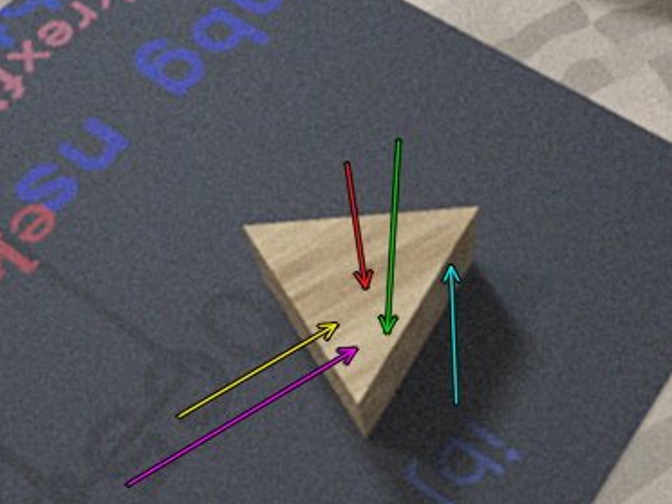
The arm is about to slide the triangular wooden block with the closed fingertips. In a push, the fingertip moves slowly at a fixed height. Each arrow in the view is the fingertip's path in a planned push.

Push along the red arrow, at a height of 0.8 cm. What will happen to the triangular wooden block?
It slides along with almost no turn.
